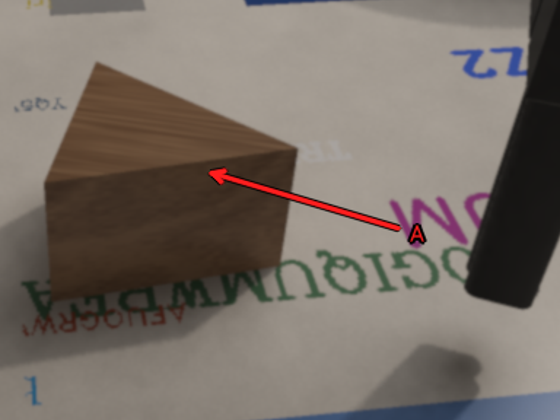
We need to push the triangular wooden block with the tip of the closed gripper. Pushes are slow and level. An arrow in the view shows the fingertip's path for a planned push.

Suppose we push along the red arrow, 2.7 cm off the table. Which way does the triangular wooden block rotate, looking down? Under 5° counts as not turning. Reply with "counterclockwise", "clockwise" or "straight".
counterclockwise
